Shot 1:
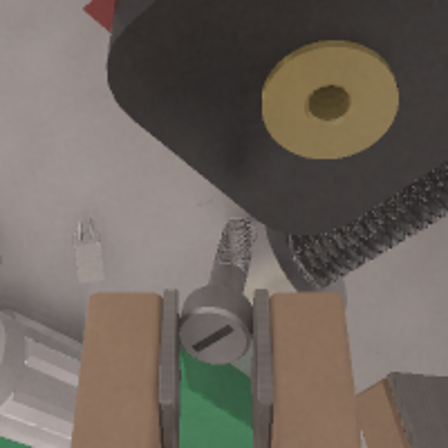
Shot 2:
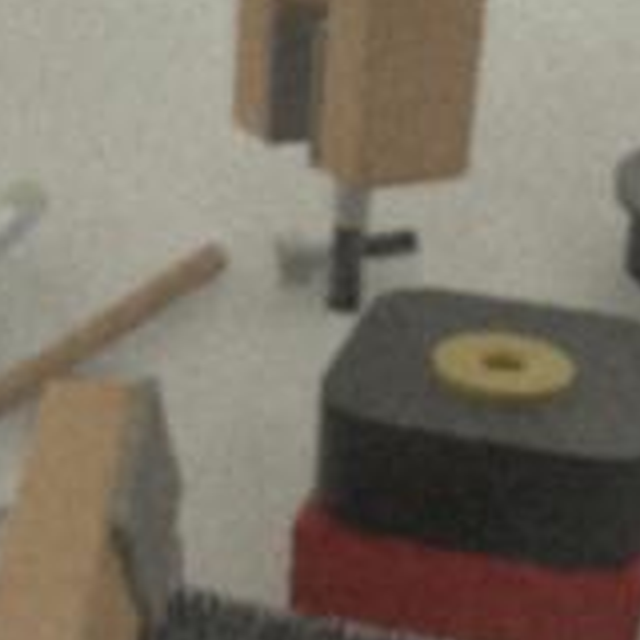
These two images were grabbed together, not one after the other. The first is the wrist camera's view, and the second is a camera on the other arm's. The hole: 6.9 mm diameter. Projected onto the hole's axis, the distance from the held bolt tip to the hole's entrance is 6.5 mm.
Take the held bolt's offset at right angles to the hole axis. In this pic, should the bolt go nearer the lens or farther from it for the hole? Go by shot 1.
Nearer

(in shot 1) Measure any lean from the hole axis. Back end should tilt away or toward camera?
away

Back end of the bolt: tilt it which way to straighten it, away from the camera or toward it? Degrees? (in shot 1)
Away from the camera, 8°

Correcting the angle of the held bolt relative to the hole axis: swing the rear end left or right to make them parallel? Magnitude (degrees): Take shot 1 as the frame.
Right, 9 degrees

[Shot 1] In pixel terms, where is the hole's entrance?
(329, 105)

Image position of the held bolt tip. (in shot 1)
(240, 230)

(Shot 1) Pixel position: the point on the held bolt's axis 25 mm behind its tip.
(216, 323)

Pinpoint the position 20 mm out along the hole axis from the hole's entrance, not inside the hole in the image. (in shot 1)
(341, 185)

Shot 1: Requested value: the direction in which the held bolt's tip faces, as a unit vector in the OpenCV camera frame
[0.17, -0.61, 0.77]

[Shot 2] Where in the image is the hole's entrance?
(503, 361)

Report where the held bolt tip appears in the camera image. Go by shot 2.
(342, 311)

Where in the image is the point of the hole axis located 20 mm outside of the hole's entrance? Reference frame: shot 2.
(518, 241)

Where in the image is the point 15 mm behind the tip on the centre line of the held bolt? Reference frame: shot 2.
(350, 214)

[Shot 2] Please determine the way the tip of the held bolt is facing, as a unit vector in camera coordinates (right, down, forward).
[-0.10, 0.97, 0.21]

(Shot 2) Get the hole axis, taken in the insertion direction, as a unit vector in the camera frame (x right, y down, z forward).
[-0.10, 0.91, 0.41]

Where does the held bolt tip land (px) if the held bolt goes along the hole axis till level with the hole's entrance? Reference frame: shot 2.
(339, 350)

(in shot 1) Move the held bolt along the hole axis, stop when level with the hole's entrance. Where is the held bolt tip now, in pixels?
(239, 205)
